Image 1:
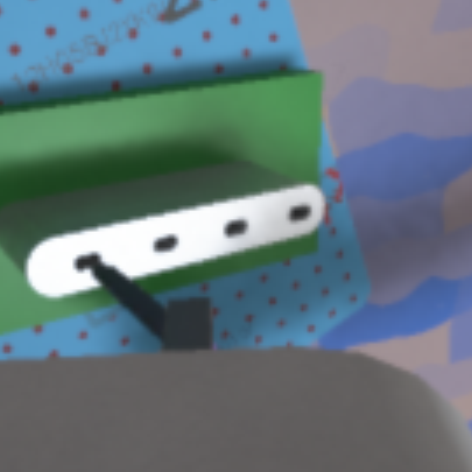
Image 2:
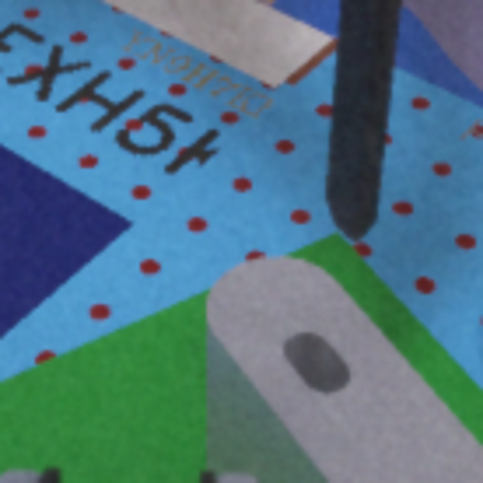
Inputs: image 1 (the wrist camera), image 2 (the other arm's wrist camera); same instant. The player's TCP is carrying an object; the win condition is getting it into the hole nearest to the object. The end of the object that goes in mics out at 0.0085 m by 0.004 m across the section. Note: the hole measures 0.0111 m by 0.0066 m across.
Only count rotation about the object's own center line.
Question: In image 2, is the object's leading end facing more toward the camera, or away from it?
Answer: away

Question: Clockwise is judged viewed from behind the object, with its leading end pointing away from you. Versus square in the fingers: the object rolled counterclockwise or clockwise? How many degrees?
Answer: 0 degrees
